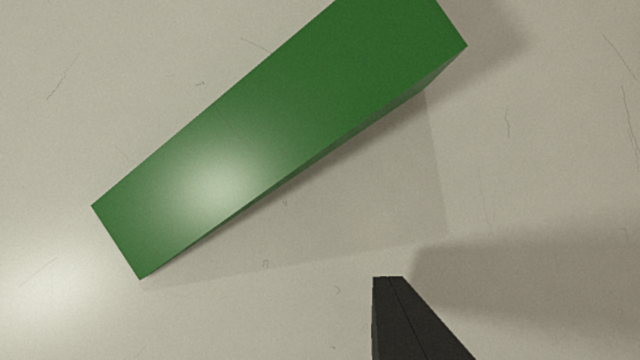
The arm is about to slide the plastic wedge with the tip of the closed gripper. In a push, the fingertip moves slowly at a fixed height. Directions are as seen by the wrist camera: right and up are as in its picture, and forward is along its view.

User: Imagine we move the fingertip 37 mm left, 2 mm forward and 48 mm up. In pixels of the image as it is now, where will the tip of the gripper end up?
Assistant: [258, 134]

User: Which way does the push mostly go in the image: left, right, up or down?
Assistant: up

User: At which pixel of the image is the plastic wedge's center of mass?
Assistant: [298, 112]

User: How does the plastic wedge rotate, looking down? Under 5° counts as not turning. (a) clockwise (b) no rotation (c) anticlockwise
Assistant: a

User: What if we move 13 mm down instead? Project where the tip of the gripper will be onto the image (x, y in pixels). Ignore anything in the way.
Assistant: [385, 346]

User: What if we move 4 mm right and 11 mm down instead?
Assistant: [400, 338]

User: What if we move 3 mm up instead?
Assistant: [385, 290]
